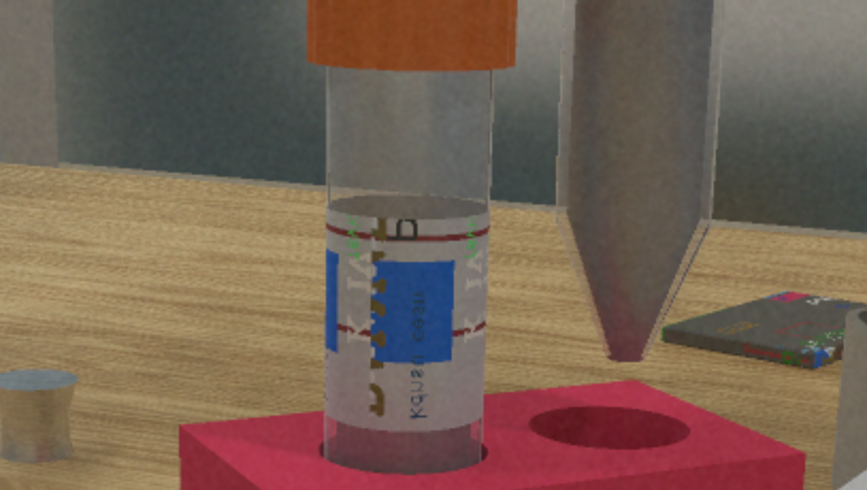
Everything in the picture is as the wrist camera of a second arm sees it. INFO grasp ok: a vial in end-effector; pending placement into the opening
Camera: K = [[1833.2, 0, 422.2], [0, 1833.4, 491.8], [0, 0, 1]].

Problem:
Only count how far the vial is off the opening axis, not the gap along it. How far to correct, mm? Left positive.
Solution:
2 mm
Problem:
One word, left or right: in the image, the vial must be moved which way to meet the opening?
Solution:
left
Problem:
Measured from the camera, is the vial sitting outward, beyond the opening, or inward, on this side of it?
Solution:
Inward
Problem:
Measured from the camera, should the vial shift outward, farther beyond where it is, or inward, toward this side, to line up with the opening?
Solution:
Outward
